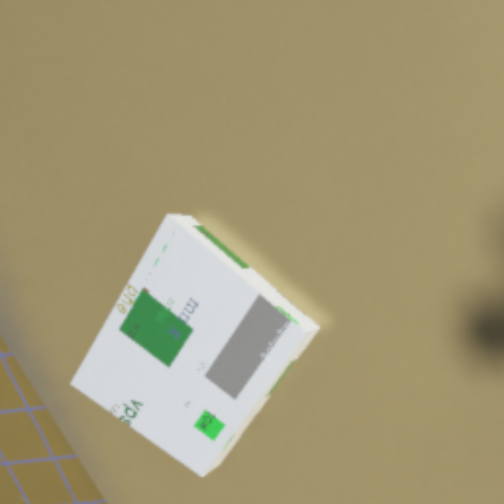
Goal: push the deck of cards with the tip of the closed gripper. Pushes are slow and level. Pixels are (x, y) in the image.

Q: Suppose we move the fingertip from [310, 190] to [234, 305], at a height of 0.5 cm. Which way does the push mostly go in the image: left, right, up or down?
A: down

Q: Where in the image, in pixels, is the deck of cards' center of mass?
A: [197, 355]

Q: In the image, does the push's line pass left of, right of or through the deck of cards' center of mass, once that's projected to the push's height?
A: Through it

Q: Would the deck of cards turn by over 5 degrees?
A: No
